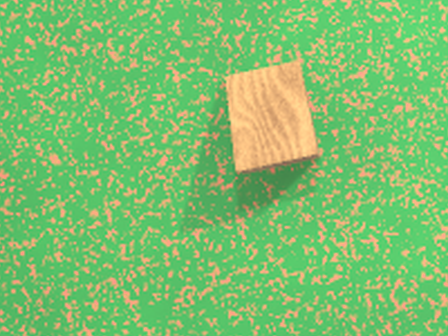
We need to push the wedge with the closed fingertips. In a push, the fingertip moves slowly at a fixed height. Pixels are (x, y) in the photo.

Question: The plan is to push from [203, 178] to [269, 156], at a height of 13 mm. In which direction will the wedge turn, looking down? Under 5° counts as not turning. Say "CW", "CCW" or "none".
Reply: CCW
